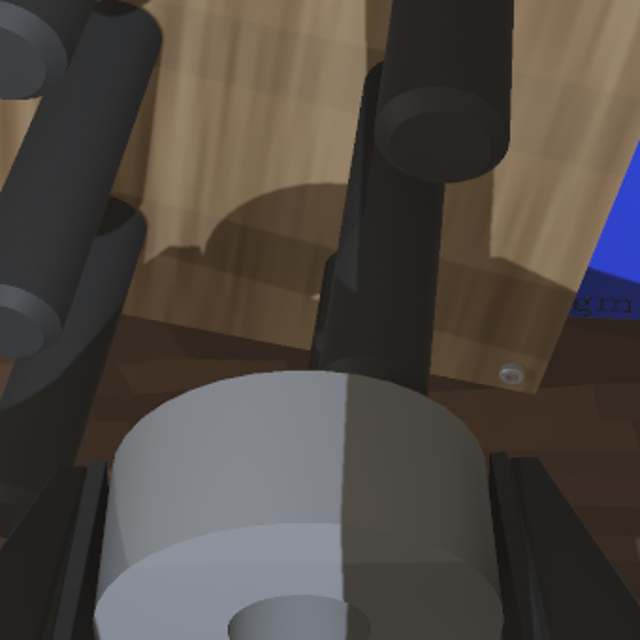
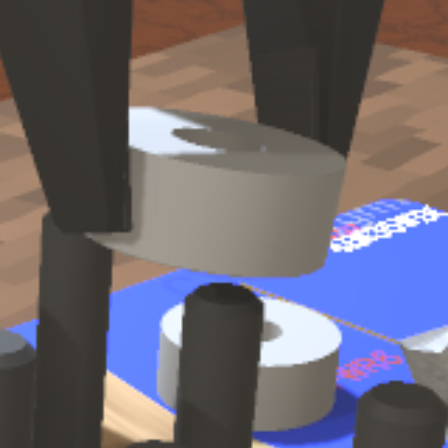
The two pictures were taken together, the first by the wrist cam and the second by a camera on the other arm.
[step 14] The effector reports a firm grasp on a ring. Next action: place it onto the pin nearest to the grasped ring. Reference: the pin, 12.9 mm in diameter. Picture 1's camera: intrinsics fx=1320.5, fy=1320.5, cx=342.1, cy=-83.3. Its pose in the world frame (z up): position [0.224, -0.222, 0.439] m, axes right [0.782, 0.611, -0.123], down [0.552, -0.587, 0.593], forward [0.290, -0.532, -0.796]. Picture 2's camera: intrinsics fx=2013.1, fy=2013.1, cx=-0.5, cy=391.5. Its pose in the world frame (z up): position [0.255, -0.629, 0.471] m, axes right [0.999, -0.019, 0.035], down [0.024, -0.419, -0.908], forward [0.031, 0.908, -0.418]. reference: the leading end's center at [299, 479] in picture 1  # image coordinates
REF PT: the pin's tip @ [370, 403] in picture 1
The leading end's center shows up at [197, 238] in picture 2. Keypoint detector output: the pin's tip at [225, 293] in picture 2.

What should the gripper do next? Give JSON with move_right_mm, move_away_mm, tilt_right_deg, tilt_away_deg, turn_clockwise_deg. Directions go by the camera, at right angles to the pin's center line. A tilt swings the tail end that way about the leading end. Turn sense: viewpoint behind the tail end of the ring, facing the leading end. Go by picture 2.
{"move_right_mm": 5.0, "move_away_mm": 4.3, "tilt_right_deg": -6, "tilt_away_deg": -6, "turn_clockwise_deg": 0}

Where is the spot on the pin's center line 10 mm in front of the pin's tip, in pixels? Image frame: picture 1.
[360, 485]

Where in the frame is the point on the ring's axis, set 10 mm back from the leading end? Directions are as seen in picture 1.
[299, 571]

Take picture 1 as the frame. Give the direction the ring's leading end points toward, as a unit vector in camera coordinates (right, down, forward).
[-0.02, -0.60, 0.80]

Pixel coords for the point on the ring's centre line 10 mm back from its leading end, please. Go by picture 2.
[209, 176]

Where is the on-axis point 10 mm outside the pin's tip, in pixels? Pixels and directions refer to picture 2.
[230, 234]

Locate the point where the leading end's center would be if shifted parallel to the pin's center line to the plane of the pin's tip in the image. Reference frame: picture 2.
[192, 301]

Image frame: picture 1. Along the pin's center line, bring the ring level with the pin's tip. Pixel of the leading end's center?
[313, 393]
